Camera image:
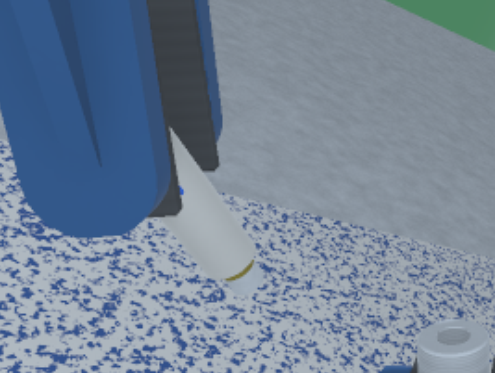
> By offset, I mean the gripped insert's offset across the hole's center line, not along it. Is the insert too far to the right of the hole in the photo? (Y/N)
N
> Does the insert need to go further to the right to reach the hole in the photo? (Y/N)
Y
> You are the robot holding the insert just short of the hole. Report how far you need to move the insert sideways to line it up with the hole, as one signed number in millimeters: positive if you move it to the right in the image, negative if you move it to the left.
+30 mm
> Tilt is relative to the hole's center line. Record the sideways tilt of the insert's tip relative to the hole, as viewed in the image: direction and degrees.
Right, 20°
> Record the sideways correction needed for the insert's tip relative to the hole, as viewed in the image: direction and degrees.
Left, 20°
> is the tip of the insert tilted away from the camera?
yes
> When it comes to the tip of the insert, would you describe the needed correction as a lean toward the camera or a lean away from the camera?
Toward
